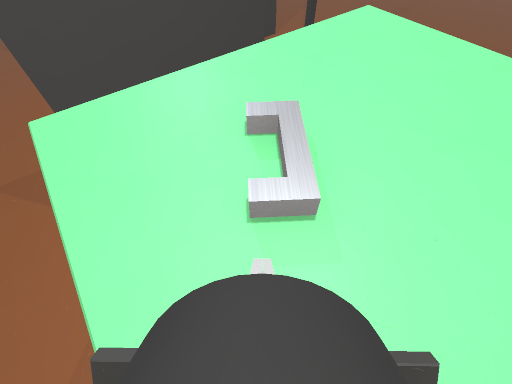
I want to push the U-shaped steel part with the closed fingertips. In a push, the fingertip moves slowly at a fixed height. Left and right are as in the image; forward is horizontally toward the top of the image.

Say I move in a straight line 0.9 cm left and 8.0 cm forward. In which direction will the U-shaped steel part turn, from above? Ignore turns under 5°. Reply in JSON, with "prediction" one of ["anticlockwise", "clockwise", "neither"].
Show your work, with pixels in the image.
The push goes from (262, 265) to (250, 171).
In the image, it goes mostly up.
The center of mass is at (284, 151).
The push's line passes left of the center of mass.
Pushing up, left of the center of mass, turns it clockwise.
Answer: {"prediction": "clockwise"}

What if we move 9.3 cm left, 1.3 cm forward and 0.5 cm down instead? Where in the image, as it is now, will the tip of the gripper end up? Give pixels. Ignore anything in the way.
(127, 251)

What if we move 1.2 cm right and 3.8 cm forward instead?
(278, 215)

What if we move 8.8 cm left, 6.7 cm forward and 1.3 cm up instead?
(145, 174)
